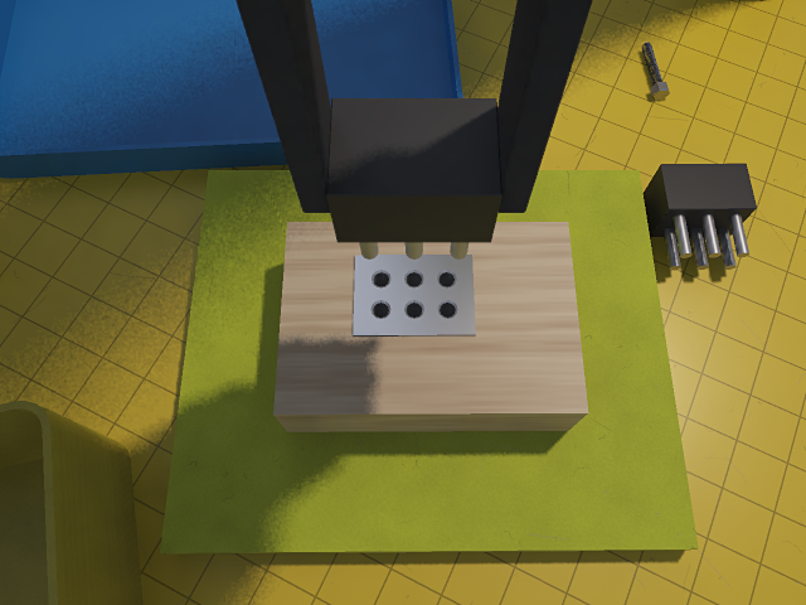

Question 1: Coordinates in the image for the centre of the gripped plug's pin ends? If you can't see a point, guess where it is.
x=414, y=231
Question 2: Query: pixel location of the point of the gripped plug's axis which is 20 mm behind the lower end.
x=414, y=194
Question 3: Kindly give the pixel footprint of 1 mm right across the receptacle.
2.8
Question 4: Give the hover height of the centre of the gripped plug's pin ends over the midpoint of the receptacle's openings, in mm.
62 mm
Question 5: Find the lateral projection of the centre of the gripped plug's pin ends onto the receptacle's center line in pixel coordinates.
x=416, y=207
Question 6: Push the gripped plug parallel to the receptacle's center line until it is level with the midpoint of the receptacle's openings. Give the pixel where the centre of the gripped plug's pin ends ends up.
x=412, y=313
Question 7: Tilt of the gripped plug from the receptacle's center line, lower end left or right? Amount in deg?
Right, 1°
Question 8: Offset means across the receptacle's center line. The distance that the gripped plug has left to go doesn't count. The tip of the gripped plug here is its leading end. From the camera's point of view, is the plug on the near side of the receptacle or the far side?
The near side.
